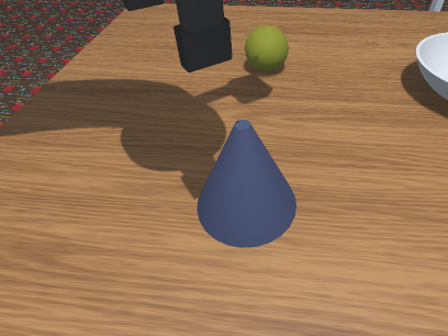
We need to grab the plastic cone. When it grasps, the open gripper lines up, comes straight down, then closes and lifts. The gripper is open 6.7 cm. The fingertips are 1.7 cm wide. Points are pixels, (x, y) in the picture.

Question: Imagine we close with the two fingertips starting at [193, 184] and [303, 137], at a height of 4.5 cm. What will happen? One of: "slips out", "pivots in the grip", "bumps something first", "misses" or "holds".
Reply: holds
